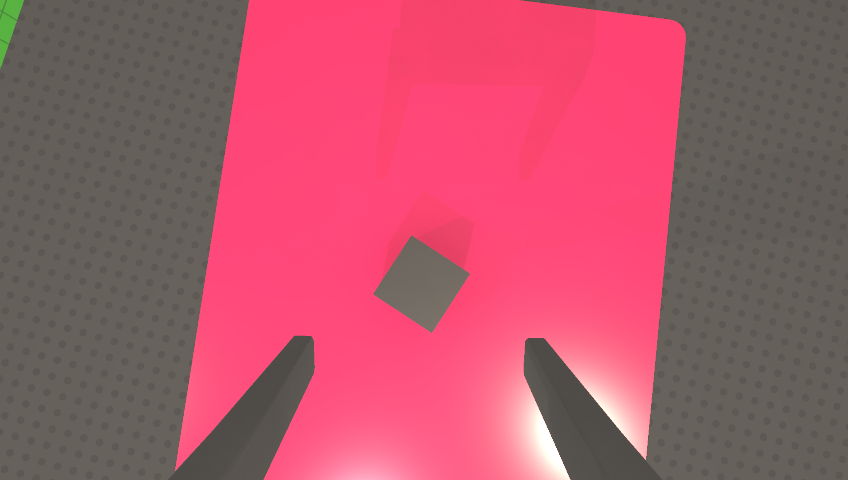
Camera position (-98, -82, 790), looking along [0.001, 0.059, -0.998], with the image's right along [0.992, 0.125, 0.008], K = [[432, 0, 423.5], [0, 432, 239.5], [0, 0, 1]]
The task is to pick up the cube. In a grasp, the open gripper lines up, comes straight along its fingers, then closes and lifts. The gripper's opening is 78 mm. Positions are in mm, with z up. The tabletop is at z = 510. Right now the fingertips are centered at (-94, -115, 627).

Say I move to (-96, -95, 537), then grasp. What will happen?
It's held firmly, and lifts cleanly.

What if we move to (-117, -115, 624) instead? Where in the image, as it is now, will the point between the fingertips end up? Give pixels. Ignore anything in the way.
(358, 345)

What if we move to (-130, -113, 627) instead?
(324, 338)

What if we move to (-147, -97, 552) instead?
(326, 281)

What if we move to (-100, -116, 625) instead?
(402, 355)

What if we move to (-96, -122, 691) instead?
(405, 444)

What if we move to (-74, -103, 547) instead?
(456, 308)

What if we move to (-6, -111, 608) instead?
(628, 362)
